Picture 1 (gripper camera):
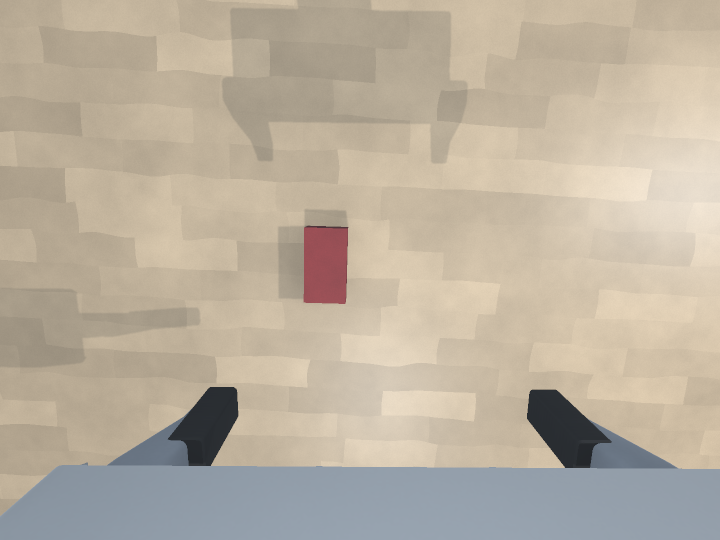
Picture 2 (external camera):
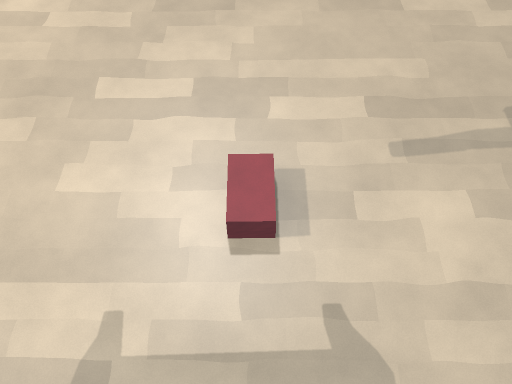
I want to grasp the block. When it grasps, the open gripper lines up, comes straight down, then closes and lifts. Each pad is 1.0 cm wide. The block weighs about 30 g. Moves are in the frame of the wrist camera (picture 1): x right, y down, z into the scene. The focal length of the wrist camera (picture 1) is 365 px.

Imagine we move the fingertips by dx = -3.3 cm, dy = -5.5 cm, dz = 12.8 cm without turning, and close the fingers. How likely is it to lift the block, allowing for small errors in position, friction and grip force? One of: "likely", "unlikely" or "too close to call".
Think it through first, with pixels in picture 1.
Open fingertips: [251, 259] and [398, 261]
Their height above the table: 2.4 cm
Way in: clear.
Between the pads: nothing. They close 0.5 cm short of it.
Answer: unlikely

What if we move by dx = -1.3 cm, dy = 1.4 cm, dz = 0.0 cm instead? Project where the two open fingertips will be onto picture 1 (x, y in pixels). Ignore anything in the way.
[202, 440] and [491, 442]

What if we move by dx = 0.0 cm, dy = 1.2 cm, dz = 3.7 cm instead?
[265, 399] and [490, 401]

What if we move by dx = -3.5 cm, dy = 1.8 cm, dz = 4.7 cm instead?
[198, 404] and [412, 405]

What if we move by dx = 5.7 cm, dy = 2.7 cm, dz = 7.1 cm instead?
[383, 404] and [571, 406]

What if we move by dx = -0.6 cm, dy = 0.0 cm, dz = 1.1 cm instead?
[231, 392] and [499, 394]

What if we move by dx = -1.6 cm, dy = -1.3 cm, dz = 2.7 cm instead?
[222, 349] and [463, 351]

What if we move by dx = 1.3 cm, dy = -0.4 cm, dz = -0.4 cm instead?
[272, 394] and [570, 397]

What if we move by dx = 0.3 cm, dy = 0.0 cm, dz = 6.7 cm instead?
[285, 358] and [477, 359]
